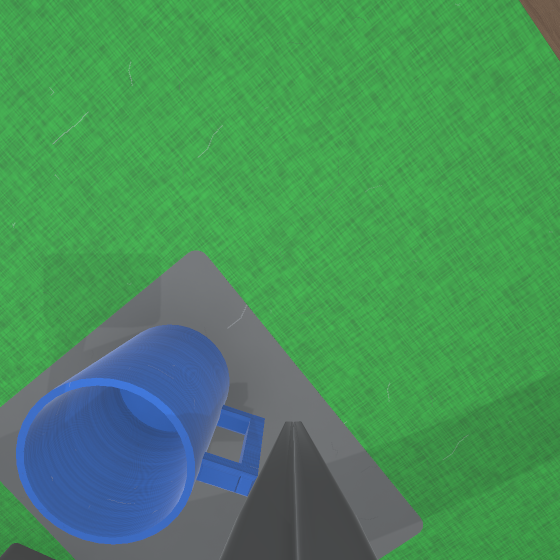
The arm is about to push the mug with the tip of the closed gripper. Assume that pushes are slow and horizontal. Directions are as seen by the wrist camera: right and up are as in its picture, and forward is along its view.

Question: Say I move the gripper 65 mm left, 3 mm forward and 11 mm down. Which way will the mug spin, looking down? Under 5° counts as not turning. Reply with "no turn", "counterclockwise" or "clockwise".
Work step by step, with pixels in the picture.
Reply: The push goes from (293, 431) to (156, 450).
In the picture, it goes mostly left.
The center of mass is at (161, 409). Projected to the push's height, it's at (130, 451).
The push's line passes through the center of mass.
Pushing left, through the center of mass, slides it with almost no turn.
Answer: no turn

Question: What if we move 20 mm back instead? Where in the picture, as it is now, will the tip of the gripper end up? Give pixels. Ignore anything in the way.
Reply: (295, 454)

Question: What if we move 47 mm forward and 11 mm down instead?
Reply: (290, 413)
